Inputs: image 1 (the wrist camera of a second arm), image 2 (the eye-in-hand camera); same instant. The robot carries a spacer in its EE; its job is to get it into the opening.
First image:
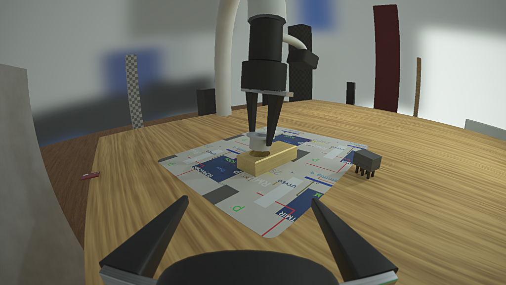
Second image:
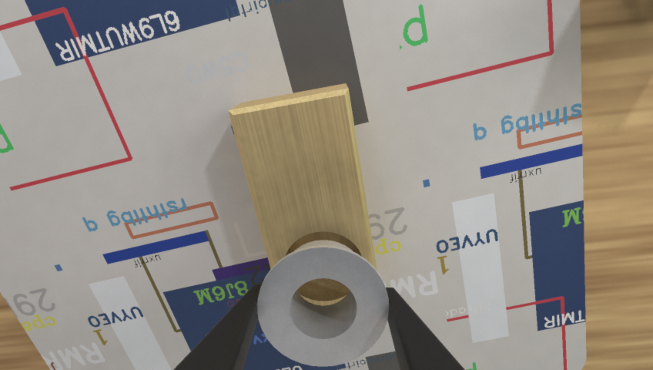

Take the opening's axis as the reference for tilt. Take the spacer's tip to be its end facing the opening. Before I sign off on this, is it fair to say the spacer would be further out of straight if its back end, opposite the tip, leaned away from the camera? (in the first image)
Yes

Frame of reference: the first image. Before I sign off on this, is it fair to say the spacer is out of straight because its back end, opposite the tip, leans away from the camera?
Yes

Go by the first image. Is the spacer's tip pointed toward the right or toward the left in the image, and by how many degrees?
Toward the left, 6°
